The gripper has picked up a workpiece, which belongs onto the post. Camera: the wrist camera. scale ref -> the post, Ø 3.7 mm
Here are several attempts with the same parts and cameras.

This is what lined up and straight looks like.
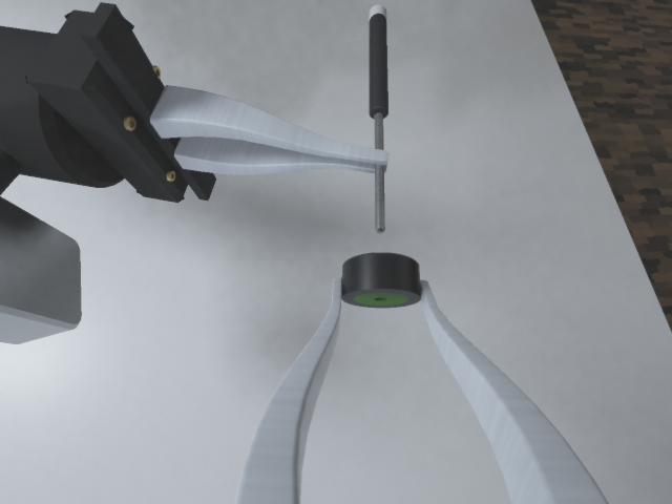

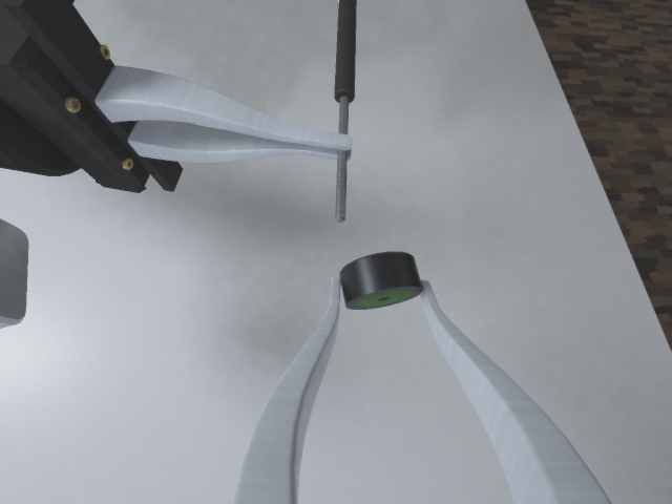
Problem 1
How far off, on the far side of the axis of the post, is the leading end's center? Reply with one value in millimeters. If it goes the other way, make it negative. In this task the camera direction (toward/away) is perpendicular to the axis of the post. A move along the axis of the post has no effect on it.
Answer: 9.5

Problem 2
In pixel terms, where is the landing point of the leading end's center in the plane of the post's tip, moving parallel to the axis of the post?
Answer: (376, 233)

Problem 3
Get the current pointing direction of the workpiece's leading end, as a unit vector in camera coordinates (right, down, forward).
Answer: [-0.18, -0.92, 0.36]

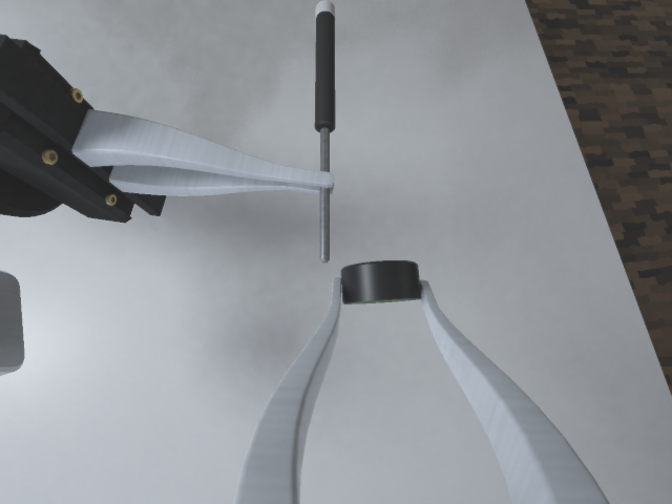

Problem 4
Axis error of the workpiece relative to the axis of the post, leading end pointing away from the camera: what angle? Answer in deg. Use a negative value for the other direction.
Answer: -6

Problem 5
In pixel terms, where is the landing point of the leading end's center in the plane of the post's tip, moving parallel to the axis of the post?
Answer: (378, 261)

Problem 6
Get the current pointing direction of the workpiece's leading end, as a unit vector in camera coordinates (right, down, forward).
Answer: [-0.06, -0.98, 0.18]

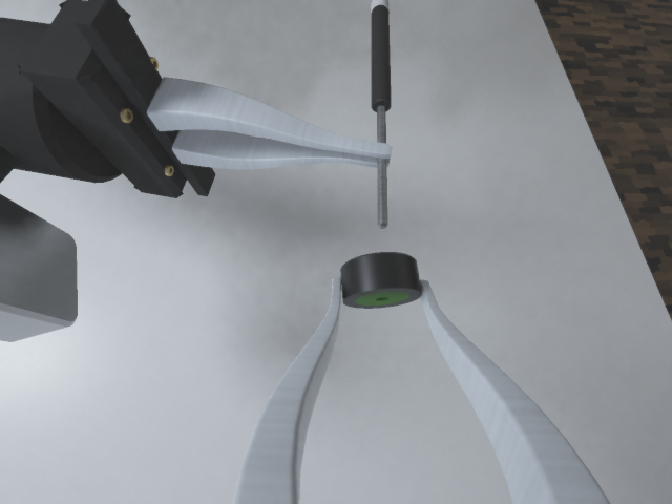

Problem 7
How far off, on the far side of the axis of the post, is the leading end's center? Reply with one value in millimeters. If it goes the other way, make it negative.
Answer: 3.3

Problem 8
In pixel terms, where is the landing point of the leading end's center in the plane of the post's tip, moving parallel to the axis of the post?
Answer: (377, 231)

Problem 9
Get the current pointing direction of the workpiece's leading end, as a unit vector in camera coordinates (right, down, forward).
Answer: [-0.07, -0.93, 0.37]

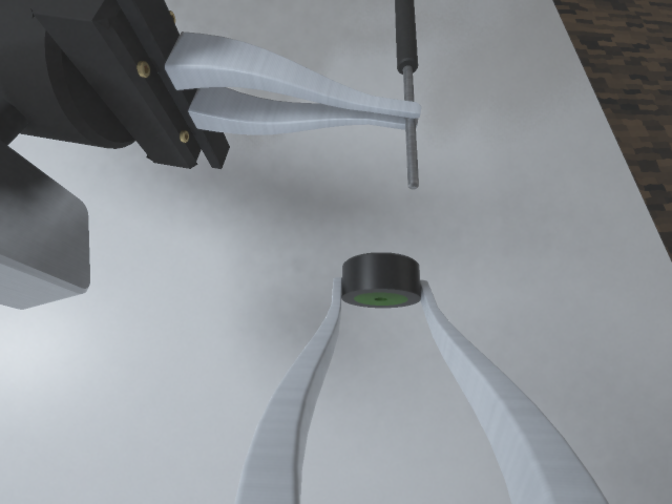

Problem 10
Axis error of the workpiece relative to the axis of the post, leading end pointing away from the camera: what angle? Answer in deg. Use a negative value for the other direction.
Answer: 0

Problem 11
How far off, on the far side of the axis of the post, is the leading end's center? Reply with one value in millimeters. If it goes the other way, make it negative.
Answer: 12.7

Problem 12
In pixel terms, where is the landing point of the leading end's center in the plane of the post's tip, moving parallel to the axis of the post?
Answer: (379, 207)

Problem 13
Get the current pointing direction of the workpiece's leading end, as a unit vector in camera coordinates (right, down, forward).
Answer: [0.04, -0.93, 0.36]

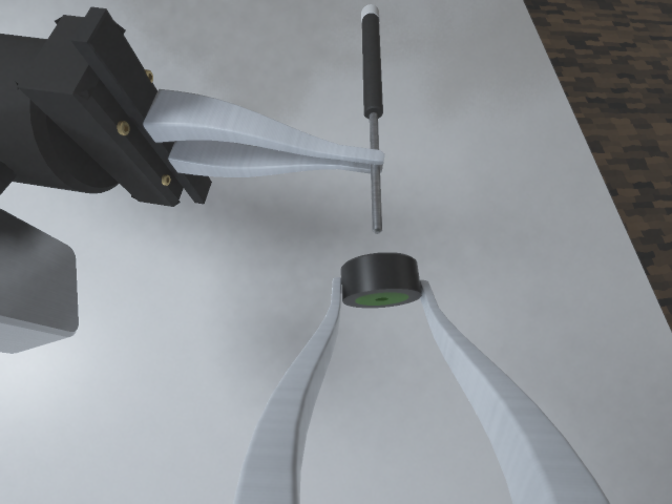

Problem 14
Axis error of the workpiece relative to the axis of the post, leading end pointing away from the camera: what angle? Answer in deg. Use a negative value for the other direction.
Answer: 0

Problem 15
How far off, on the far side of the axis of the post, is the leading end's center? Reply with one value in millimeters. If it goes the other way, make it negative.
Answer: 0.1

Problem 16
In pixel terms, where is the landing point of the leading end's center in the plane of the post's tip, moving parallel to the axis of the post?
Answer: (377, 232)

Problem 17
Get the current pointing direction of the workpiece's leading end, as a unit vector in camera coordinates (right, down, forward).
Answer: [-0.05, -0.93, 0.36]

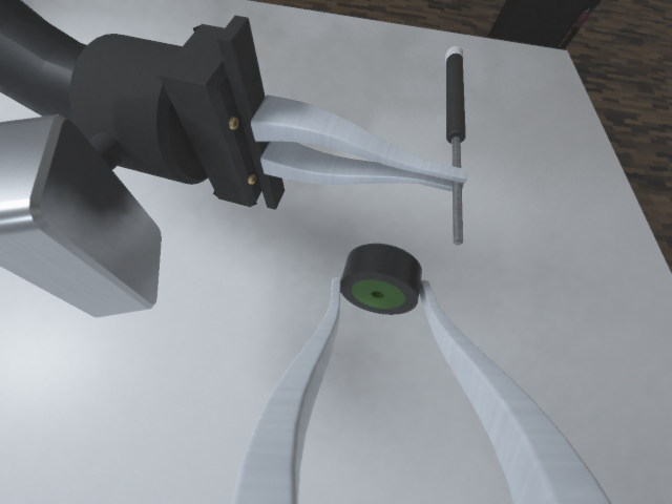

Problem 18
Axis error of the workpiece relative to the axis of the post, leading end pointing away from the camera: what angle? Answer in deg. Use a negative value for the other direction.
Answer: 8

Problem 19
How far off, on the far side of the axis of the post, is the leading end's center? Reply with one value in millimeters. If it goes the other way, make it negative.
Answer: -6.5

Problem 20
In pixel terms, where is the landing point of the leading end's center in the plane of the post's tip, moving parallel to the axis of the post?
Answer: (386, 233)

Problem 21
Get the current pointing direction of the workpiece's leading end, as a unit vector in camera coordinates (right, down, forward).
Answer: [0.25, -0.79, 0.57]

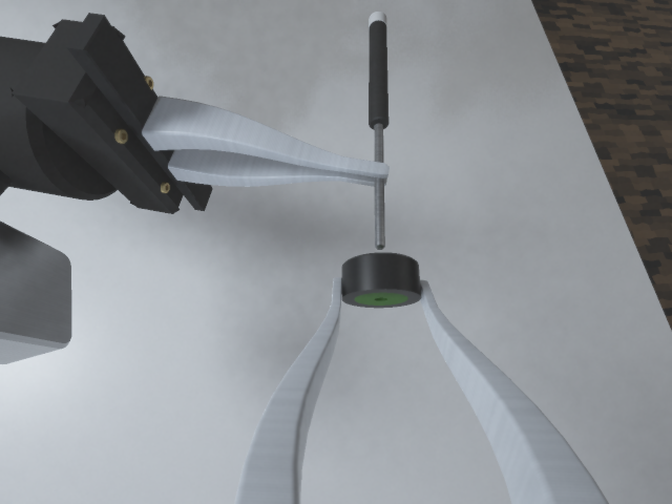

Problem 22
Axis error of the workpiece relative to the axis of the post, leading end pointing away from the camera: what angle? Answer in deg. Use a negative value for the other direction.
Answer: 0

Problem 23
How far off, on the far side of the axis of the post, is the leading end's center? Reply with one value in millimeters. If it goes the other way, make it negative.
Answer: 1.9

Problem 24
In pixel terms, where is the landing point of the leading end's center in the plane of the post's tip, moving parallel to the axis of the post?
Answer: (379, 250)

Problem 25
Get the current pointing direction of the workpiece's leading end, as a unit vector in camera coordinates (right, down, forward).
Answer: [0.01, -0.93, 0.36]
